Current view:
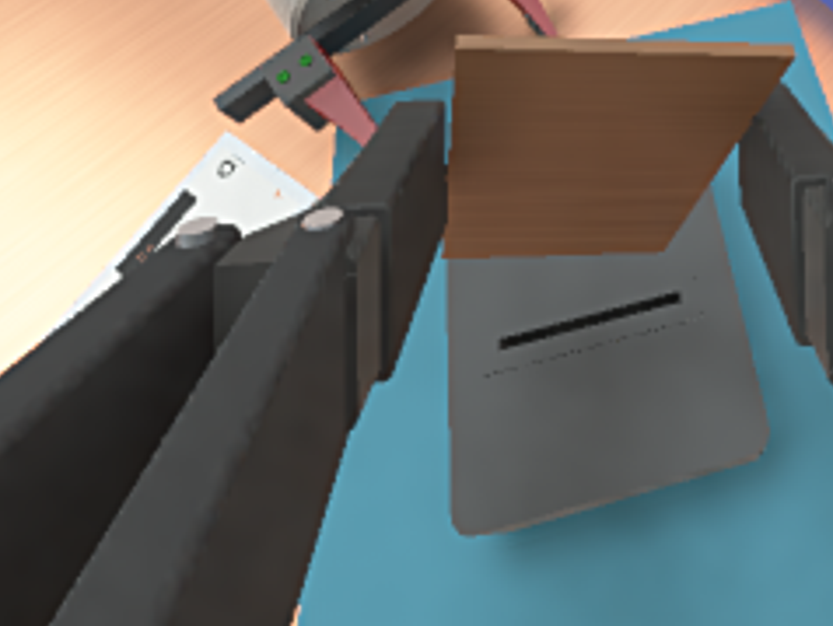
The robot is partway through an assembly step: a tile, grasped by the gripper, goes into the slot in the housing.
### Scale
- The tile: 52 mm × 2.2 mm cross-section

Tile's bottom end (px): (555, 250)
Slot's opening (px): (590, 320)
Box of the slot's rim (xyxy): [498, 290, 681, 350]
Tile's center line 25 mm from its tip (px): (569, 213)
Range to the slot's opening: 26.4 cm
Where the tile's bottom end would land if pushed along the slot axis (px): (588, 298)
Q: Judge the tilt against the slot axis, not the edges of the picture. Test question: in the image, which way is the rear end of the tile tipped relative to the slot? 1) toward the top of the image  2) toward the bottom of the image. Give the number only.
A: 1
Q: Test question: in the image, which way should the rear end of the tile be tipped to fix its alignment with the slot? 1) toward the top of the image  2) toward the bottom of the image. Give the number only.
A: 2
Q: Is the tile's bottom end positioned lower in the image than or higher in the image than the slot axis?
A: Higher
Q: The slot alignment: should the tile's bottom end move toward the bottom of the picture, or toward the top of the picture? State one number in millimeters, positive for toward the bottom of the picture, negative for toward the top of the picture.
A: 5.4
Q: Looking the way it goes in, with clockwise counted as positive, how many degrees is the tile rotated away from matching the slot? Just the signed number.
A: +7
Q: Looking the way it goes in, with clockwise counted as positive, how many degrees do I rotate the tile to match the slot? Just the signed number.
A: -7
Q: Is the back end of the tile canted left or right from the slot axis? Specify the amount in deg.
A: 16° right
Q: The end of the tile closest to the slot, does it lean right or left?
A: It leans left.
